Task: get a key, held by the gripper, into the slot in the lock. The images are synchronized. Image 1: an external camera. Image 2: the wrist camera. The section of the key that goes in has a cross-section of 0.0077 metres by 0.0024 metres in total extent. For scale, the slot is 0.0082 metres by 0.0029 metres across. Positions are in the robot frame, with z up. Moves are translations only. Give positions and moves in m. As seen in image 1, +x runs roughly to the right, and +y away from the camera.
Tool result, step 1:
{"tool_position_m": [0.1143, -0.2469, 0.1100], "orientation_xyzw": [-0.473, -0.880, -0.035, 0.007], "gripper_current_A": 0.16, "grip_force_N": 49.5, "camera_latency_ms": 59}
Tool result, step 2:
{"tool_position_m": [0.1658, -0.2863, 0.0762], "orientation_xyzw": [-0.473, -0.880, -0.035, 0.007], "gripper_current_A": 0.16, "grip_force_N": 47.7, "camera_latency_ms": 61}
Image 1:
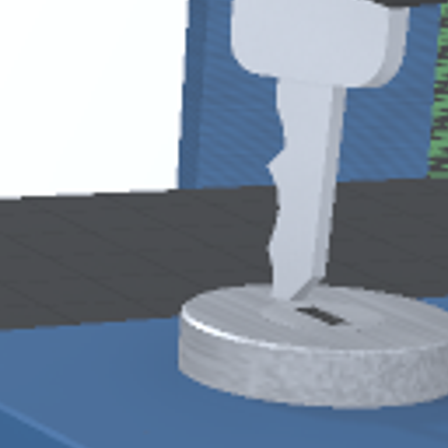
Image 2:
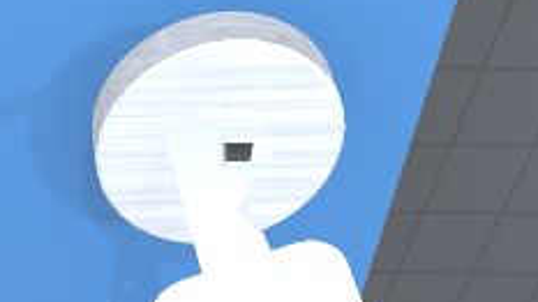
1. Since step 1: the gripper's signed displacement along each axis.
[0.0515, -0.0394, -0.0338]

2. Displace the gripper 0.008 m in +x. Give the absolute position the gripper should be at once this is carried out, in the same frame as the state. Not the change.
[0.1738, -0.2863, 0.0762]
